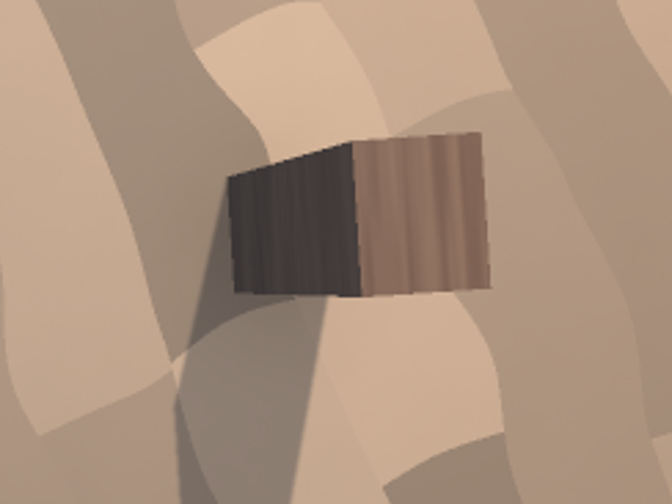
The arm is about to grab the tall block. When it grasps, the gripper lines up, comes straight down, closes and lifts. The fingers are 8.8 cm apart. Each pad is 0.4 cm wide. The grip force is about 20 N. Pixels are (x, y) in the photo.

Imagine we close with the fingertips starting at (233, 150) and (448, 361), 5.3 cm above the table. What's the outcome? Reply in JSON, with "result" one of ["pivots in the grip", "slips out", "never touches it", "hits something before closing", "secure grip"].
{"result": "slips out"}
